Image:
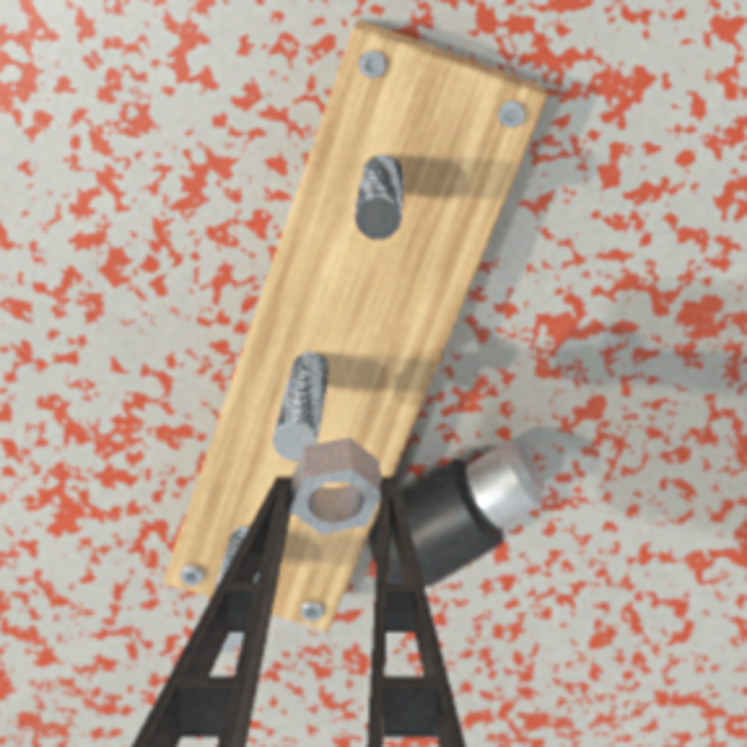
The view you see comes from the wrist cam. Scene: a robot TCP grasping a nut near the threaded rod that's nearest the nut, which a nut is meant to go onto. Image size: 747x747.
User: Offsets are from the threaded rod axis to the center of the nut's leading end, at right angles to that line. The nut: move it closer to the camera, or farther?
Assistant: Farther
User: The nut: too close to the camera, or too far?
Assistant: Too close
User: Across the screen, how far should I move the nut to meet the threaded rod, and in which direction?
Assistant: 7.6 mm to the left
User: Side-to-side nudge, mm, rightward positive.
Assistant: -7.6 mm
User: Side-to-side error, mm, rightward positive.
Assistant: 7.6 mm
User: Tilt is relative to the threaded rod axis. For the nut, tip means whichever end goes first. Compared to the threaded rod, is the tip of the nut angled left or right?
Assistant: Left.
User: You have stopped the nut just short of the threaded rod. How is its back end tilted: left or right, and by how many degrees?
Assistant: Right, 7°
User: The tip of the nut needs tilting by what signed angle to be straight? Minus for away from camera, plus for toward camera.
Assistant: -10°
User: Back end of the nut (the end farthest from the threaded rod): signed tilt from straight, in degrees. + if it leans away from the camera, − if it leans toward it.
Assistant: 10°
